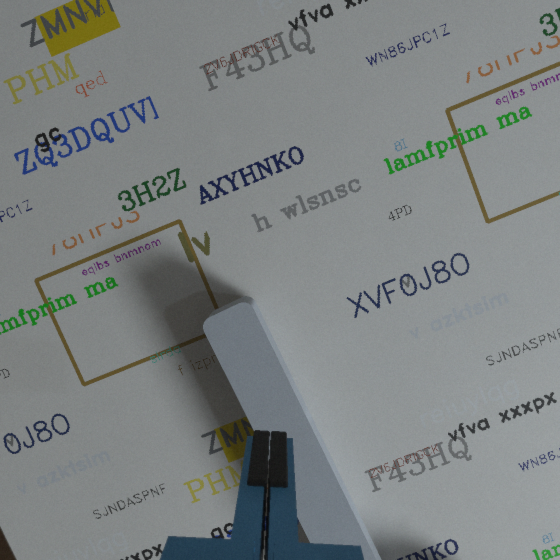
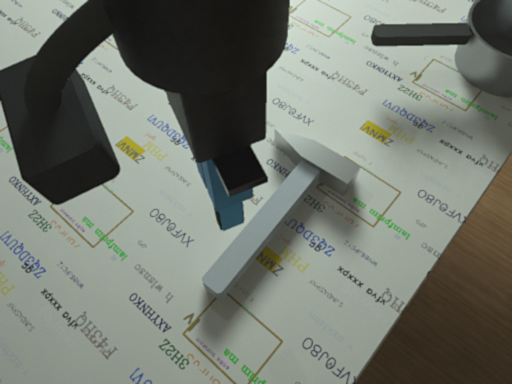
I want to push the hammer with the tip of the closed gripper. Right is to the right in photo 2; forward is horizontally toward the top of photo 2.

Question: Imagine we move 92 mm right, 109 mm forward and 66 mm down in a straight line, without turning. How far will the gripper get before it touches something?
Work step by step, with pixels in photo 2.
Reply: Path of the gripper's tip: (230, 221) to (323, 155)
Height above the table: 86 mm to 20 mm
After 145 mm, a finger hits the hammer at (324, 153).
Answer: About 145 mm
